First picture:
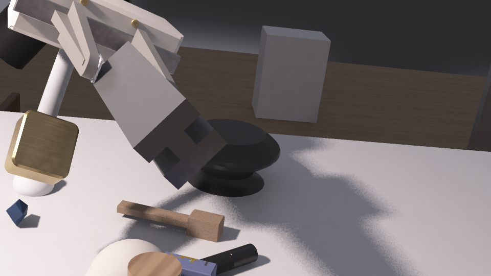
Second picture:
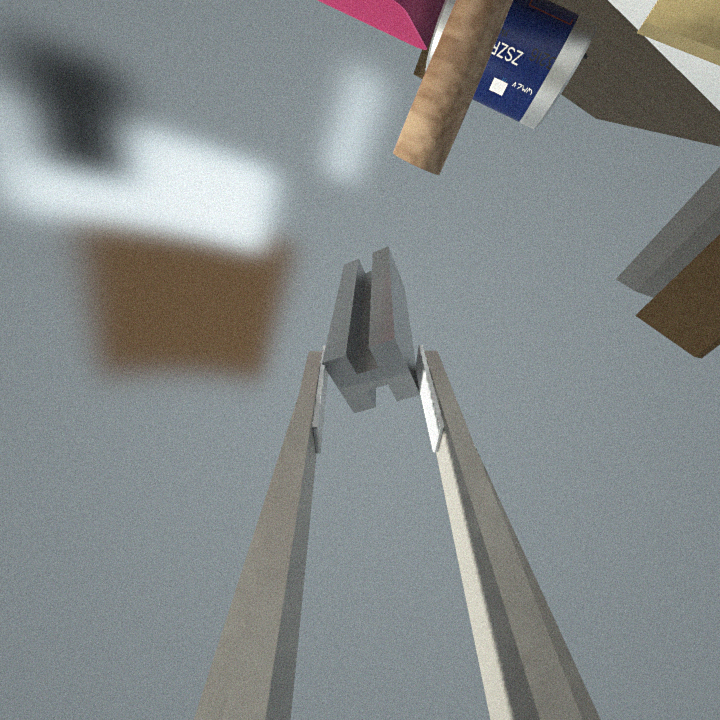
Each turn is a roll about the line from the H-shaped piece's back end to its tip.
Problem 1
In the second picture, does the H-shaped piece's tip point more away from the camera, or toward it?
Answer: away
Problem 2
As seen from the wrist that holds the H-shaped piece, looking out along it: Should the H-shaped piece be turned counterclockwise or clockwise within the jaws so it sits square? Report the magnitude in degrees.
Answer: clockwise, 24 degrees
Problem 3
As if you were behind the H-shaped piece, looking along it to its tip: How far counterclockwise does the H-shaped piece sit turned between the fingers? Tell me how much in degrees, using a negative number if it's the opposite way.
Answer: 24
